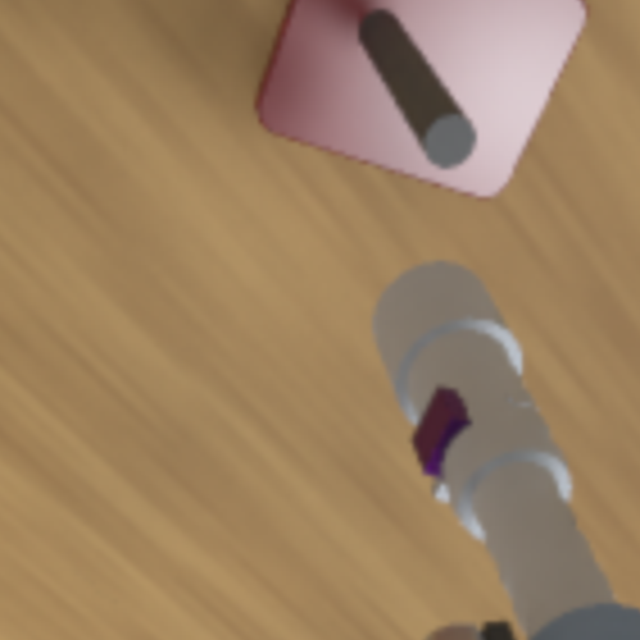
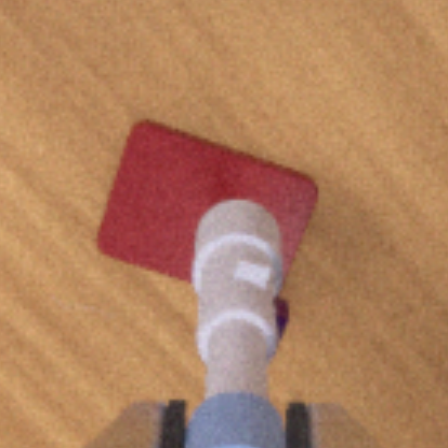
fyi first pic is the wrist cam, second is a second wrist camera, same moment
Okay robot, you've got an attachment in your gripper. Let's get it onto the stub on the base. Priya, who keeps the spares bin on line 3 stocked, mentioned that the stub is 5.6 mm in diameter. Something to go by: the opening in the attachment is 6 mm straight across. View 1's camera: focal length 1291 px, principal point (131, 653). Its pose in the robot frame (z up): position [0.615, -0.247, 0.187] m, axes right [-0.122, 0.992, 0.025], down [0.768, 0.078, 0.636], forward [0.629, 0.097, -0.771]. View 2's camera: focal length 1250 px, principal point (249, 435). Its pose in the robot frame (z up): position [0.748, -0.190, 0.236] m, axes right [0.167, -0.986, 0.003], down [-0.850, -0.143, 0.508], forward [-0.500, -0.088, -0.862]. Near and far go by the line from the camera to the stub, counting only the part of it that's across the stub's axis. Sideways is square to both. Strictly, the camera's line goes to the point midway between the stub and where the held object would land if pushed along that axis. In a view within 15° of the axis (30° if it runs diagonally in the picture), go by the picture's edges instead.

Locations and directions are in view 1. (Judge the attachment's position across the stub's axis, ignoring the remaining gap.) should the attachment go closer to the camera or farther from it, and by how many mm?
closer to the camera, 15.6 mm

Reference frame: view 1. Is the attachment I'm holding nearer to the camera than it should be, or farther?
It's farther than it should be.

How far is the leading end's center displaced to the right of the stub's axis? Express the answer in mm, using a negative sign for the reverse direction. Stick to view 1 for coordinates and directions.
-10.4

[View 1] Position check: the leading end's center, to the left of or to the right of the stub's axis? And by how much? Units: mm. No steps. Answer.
left, 10.4 mm
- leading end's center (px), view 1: (430, 316)
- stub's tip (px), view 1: (450, 142)
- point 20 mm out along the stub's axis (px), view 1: (495, 212)
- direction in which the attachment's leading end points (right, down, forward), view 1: [-0.03, -0.64, 0.77]
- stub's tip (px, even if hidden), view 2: (234, 338)
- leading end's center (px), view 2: (238, 239)
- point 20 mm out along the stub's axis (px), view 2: (233, 395)
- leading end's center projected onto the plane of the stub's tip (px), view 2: (238, 233)
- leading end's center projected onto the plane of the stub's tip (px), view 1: (426, 308)

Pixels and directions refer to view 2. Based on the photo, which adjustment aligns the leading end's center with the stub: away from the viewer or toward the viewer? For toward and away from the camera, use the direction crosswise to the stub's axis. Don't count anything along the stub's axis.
away

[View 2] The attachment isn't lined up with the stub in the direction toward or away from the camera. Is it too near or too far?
Too near
